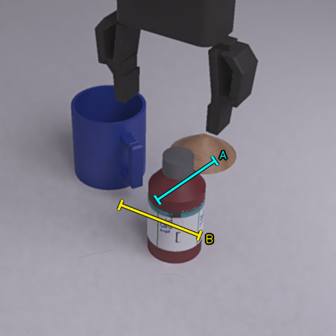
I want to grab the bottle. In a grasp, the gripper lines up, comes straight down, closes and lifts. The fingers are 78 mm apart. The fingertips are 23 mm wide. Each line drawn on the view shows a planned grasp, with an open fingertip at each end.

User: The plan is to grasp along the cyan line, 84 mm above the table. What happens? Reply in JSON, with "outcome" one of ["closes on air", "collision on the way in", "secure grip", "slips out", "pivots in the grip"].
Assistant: {"outcome": "secure grip"}
